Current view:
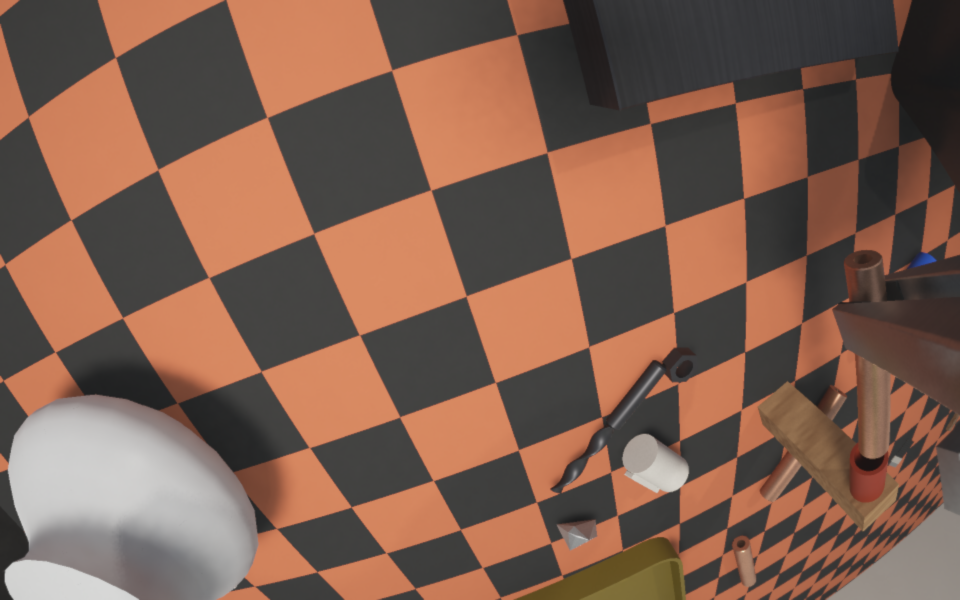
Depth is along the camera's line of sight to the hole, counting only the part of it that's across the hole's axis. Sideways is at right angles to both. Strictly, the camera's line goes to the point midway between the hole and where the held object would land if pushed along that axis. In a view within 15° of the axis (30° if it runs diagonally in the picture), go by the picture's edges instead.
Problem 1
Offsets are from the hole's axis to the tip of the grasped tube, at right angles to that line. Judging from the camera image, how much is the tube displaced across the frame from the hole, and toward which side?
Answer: 1.6 mm toward the right
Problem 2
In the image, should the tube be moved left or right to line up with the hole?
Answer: Left
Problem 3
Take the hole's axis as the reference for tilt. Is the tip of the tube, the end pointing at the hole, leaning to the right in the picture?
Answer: Yes
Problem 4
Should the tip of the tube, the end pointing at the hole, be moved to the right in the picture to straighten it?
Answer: No
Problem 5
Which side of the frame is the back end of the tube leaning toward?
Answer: Left
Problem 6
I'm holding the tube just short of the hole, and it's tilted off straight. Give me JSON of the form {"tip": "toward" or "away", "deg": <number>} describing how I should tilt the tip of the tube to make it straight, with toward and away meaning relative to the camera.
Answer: {"tip": "away", "deg": 14}
